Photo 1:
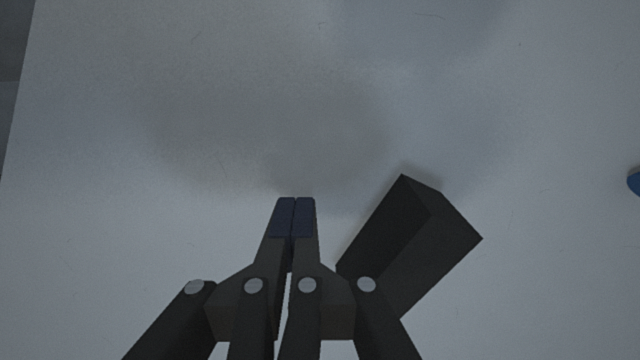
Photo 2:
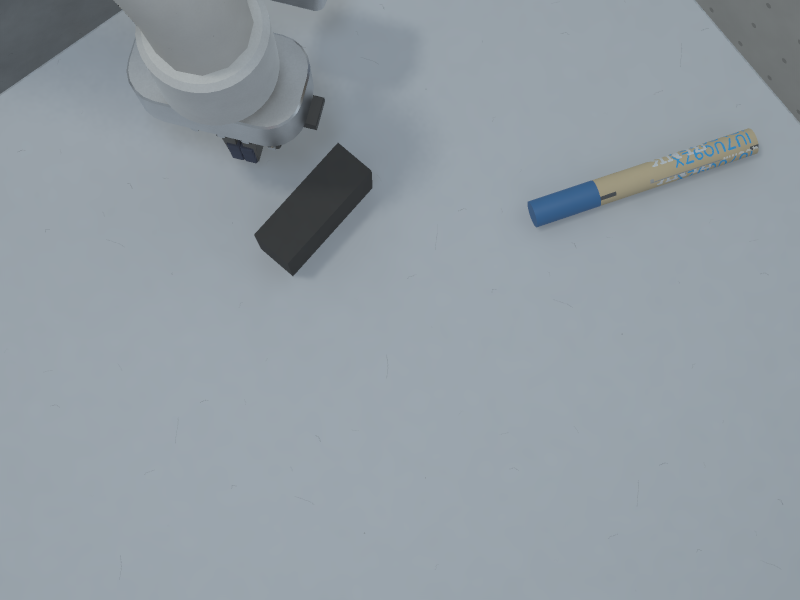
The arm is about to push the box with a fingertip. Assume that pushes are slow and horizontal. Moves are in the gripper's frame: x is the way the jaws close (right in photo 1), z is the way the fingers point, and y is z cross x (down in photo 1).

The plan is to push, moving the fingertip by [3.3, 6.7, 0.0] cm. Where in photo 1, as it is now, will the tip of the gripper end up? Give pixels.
[359, 308]

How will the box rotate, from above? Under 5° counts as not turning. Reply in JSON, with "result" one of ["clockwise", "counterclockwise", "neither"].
{"result": "counterclockwise"}

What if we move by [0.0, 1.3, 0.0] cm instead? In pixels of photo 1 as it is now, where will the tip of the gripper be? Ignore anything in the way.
[298, 237]
